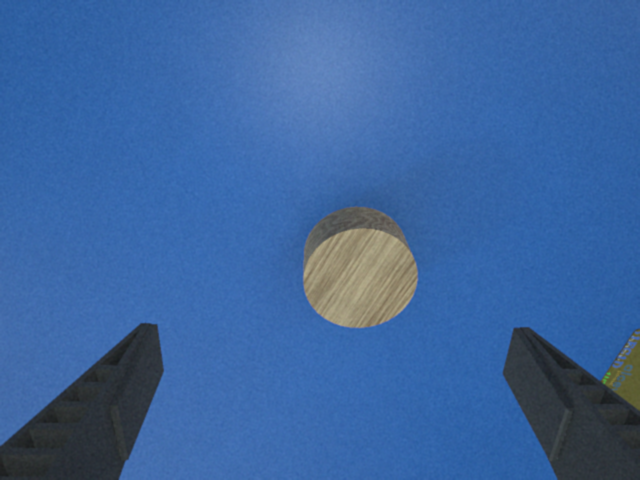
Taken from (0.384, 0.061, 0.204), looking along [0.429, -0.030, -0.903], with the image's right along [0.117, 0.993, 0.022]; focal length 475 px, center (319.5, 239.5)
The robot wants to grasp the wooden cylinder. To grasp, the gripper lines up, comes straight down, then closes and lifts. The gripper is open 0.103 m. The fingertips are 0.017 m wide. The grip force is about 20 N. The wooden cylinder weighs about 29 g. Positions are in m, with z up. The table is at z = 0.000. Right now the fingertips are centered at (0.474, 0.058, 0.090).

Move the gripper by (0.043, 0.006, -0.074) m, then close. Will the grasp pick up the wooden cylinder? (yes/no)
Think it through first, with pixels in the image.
Open fingertips: (241, 319) and (456, 322)
Their height above the table: 0.016 m
Way in: clear.
The fingers overlap it by 0.009 m from their tips.
They meet a corner or a slope.
That's too steep for friction to hold.
Answer: no

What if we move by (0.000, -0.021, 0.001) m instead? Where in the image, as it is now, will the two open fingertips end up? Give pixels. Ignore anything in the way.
(90, 358) and (439, 361)

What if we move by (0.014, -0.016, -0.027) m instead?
(148, 335) and (434, 338)

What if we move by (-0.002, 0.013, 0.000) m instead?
(203, 338) and (550, 341)
